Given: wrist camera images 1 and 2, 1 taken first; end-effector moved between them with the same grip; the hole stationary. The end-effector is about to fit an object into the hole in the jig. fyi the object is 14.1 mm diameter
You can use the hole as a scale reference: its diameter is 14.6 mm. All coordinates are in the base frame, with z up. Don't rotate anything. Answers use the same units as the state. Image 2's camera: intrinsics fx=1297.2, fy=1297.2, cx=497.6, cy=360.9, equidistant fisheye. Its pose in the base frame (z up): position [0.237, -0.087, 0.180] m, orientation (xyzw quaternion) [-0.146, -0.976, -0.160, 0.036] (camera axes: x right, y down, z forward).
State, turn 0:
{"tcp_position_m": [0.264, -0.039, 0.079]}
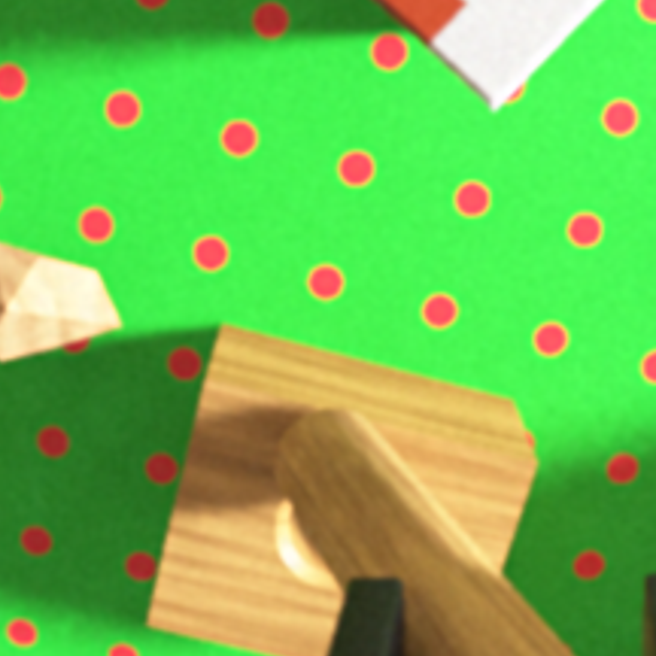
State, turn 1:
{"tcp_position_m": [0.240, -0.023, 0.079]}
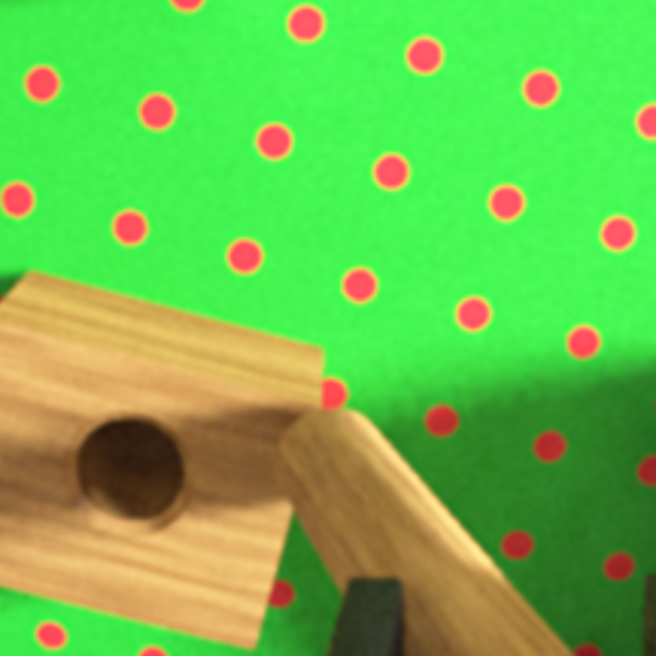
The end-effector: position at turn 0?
[0.264, -0.039, 0.079]

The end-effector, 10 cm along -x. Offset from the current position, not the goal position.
[-0.100, 0.000, 0.000]
